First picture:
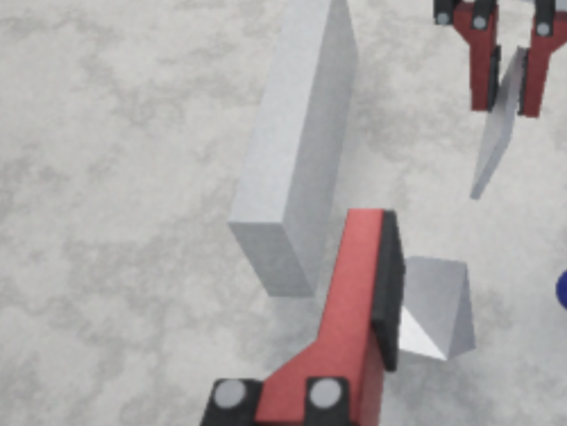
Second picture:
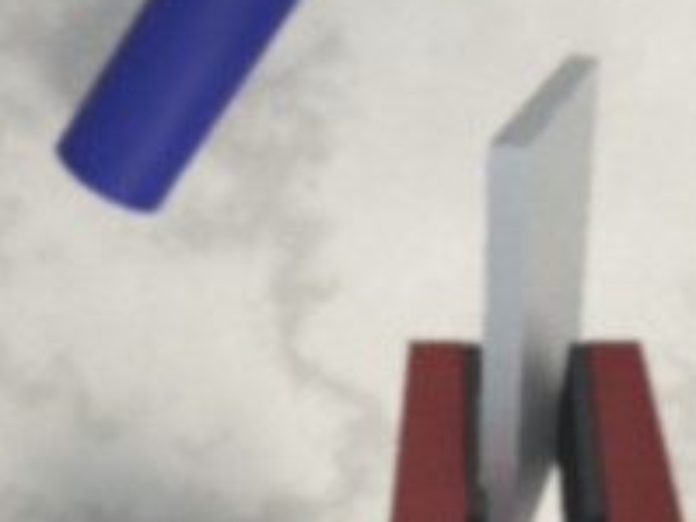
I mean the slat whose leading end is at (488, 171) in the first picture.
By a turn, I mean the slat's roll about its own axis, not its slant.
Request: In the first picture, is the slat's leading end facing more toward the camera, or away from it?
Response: Toward
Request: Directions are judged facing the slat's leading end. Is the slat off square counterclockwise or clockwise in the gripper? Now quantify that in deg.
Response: Clockwise, 17 degrees
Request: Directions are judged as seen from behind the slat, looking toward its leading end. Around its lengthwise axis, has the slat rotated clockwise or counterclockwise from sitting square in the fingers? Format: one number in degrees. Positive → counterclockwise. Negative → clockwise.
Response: 17
